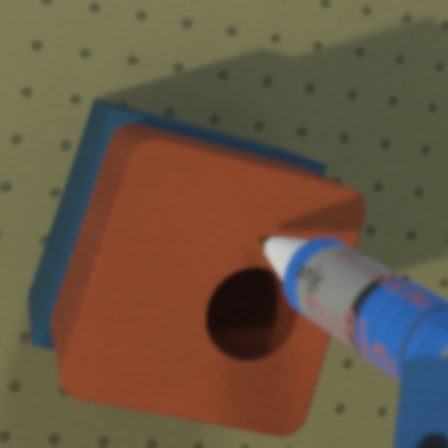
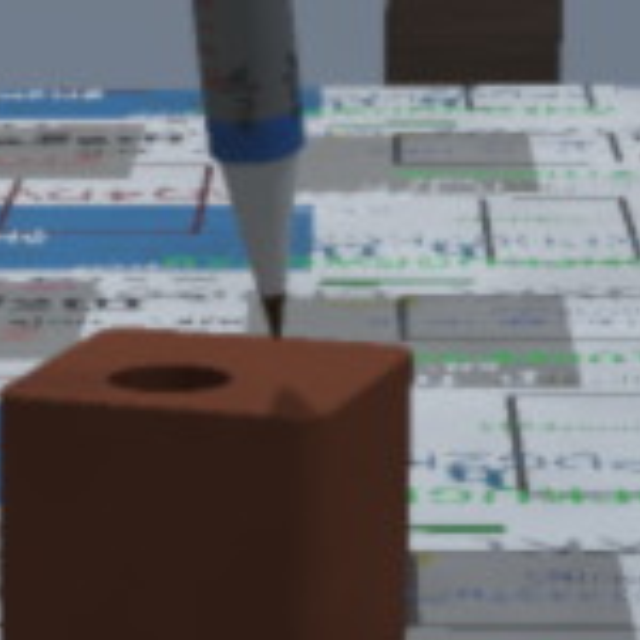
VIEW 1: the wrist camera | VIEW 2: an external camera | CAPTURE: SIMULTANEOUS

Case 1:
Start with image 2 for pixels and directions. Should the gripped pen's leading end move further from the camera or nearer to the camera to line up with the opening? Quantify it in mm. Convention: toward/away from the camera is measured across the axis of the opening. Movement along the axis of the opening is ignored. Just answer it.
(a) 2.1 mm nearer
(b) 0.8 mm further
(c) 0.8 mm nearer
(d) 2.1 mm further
b

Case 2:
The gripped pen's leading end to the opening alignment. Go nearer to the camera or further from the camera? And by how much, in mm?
further, 0.8 mm
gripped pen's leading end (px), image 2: (277, 336)
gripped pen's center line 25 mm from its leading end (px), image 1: (330, 282)

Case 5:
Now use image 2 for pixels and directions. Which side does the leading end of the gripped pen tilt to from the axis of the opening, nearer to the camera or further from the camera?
further

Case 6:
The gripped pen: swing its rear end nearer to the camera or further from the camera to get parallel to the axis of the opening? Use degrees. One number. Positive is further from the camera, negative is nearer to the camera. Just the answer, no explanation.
10.5

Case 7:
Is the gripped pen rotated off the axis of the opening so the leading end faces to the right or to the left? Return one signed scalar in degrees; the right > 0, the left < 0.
6.4
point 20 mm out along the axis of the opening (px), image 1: (278, 341)
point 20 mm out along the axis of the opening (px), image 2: (170, 193)

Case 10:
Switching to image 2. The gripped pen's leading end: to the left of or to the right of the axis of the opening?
right
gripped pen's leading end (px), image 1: (261, 239)
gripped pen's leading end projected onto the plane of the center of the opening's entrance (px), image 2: (276, 379)
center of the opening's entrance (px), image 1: (252, 313)
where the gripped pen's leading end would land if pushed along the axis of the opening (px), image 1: (255, 234)
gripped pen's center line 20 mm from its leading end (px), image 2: (258, 160)
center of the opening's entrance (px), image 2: (169, 378)

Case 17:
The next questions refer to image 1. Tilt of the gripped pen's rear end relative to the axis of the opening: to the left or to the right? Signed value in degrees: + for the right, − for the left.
10.7

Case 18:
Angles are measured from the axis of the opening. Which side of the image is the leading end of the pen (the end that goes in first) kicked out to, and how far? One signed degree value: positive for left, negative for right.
10.7°
